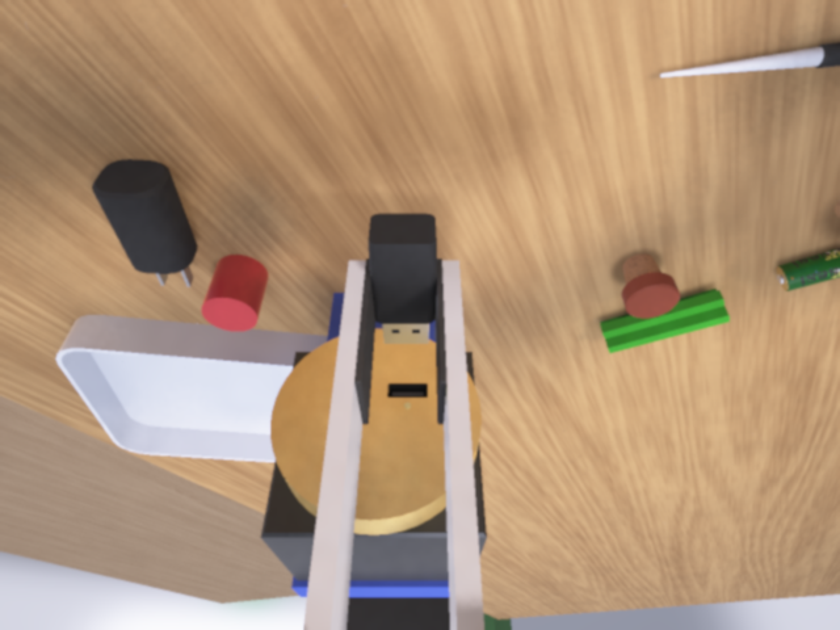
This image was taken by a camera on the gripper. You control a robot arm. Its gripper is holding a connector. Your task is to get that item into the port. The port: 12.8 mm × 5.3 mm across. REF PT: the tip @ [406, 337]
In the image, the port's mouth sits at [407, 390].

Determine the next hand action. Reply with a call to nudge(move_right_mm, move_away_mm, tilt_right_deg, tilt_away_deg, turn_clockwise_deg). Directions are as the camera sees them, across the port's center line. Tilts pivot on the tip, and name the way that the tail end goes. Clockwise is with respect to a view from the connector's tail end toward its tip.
nudge(-0.1, 0.1, 0, 0, 0)
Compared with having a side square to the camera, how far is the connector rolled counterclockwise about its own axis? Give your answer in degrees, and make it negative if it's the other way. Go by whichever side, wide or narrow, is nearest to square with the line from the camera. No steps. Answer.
-3
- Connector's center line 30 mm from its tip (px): [403, 258]
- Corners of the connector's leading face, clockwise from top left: [384, 330], [428, 330], [428, 344], [383, 344]
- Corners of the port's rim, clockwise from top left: [387, 383], [427, 383], [428, 397], [387, 397]
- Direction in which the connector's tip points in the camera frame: [0.00, 0.63, 0.78]
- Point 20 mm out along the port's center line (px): [406, 354]
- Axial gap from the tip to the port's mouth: 28.3 mm
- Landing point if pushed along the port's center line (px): [408, 390]
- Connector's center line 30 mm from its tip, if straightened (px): [403, 258]
